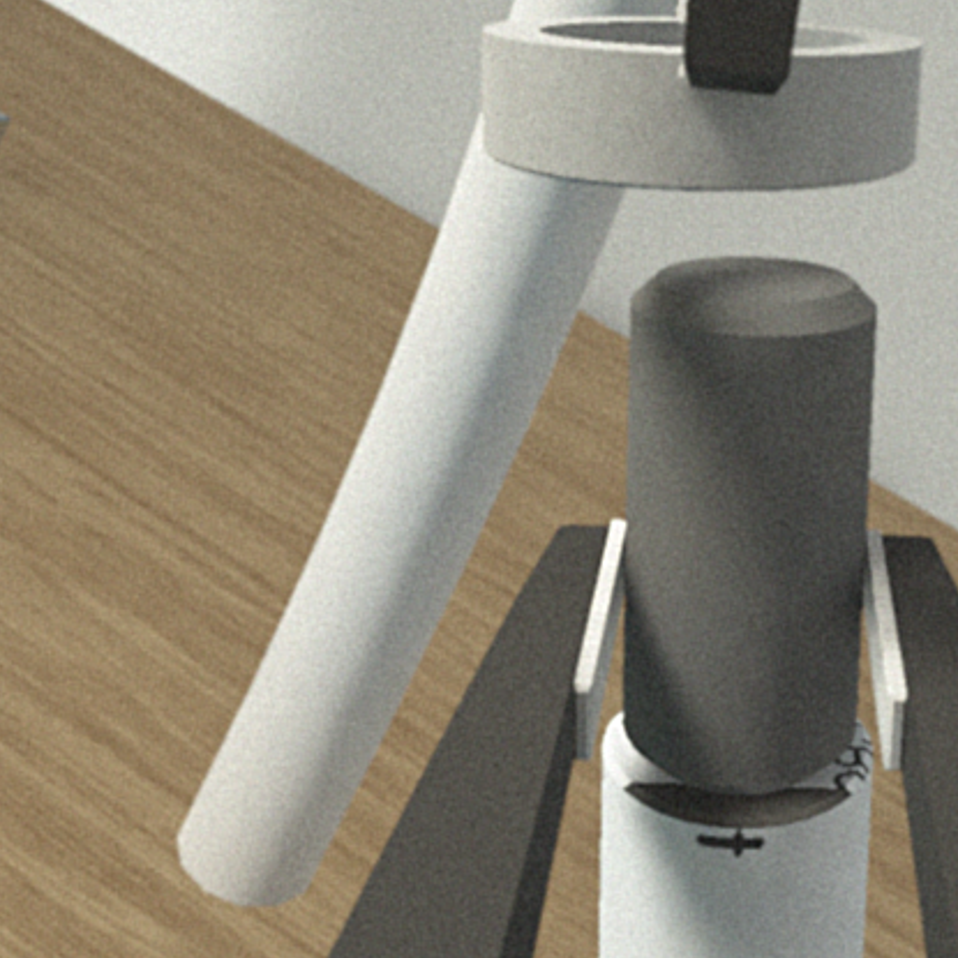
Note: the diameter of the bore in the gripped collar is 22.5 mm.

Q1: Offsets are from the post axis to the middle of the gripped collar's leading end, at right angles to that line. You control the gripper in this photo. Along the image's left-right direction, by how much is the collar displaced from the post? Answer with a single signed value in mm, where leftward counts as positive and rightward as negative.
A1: +4.3 mm

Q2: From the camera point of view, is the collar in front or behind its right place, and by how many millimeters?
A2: In front, 12.1 mm

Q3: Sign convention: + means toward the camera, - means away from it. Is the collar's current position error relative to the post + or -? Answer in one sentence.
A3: The error is +.

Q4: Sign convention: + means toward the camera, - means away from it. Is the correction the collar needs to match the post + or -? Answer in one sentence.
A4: The correction is -.
